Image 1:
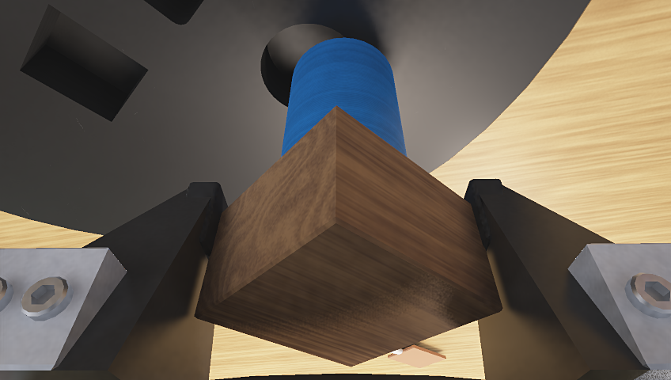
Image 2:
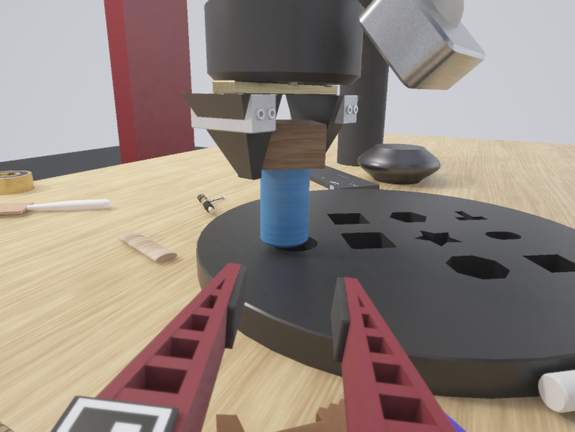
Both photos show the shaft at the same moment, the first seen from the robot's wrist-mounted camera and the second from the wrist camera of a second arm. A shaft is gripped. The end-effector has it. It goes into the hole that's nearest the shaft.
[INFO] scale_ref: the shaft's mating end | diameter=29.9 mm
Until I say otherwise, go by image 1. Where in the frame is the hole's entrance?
x=310, y=72
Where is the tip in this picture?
x=342, y=82
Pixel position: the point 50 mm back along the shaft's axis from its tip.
x=344, y=213
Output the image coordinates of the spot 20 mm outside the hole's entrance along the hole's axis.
x=307, y=112
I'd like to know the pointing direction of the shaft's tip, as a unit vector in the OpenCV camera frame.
[0.01, -0.74, 0.67]
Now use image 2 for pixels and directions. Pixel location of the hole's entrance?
x=294, y=242
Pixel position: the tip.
x=284, y=240
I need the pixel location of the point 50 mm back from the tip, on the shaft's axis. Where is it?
x=285, y=161
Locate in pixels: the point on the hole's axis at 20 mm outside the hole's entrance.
x=294, y=213
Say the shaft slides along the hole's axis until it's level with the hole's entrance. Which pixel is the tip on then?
x=284, y=246
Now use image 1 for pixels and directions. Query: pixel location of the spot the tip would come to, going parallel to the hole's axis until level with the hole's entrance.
x=342, y=74
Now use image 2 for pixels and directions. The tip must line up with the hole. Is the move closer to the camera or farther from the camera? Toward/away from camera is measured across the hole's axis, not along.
Farther
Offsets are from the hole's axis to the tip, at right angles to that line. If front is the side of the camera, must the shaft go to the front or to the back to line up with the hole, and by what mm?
To the back, 7.4 mm.
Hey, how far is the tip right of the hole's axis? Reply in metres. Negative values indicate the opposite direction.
-0.0064
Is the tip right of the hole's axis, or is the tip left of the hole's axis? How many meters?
Left, 0.0064 m
